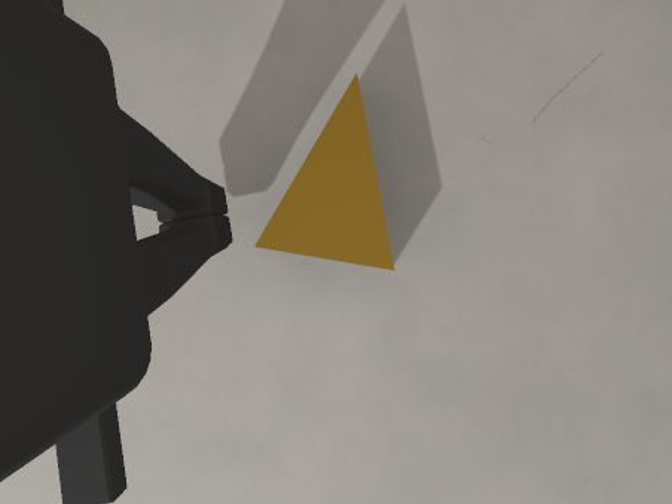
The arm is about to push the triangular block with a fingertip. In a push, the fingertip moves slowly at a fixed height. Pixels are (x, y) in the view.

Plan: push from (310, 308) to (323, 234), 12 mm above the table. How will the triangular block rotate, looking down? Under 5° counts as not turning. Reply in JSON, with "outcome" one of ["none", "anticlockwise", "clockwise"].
{"outcome": "none"}
